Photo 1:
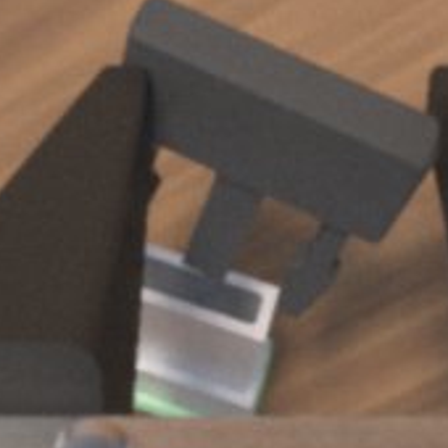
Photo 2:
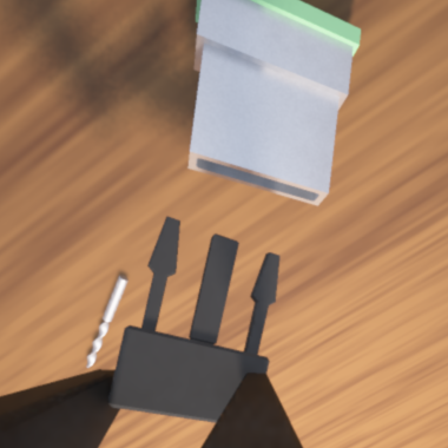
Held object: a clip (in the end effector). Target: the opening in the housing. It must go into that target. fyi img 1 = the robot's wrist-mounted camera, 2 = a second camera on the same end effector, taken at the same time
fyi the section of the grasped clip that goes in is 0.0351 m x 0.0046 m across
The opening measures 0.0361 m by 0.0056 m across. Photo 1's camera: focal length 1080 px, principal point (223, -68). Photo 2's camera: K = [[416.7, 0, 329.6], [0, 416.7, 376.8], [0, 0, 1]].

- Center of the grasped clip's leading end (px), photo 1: (207, 261)
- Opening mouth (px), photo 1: (158, 275)
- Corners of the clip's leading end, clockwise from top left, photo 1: (119, 205), (307, 293), (298, 320), (107, 229)
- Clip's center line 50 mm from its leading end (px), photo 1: (286, 77)
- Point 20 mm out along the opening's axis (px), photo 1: (164, 228)
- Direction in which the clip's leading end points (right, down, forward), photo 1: [-0.20, 0.66, 0.73]
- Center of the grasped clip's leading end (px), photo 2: (225, 238)
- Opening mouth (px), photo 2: (259, 181)
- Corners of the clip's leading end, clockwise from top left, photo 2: (166, 215), (280, 255), (276, 258), (165, 220)
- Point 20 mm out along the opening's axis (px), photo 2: (251, 247)
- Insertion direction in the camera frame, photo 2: [0.11, -0.99, 0.05]
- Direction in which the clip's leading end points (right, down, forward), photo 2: [0.22, -0.98, 0.00]
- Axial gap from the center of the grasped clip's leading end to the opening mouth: 20.4 mm
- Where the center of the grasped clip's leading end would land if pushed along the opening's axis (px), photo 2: (234, 168)
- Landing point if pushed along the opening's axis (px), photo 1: (197, 308)
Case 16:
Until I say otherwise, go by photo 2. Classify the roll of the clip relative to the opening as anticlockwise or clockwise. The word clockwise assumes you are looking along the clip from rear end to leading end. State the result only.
Clockwise
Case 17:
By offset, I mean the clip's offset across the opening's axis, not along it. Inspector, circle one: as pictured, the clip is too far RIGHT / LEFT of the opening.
Left
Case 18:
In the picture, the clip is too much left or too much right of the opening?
Too much left
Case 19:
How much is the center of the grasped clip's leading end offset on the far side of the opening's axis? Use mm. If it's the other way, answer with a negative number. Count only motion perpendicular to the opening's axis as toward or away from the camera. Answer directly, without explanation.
-3.9
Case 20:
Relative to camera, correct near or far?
Far
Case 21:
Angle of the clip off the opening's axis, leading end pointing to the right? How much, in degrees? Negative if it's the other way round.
6
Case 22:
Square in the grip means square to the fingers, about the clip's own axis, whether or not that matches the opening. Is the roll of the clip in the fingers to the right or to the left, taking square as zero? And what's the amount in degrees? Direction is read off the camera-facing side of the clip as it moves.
Right, 22°
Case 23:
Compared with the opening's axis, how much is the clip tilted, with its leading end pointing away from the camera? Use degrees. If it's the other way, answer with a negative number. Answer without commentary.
-5
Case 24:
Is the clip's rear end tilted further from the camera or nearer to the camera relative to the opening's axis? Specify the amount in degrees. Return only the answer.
Further, 5°
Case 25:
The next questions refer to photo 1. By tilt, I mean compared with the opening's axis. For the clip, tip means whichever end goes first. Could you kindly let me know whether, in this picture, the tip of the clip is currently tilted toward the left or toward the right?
The tip is tilted toward the left.
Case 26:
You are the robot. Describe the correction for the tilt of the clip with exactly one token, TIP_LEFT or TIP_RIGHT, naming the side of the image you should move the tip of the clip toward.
TIP_RIGHT
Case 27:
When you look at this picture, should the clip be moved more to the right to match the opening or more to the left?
left
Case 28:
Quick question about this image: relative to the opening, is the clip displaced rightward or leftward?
It's displaced rightward.
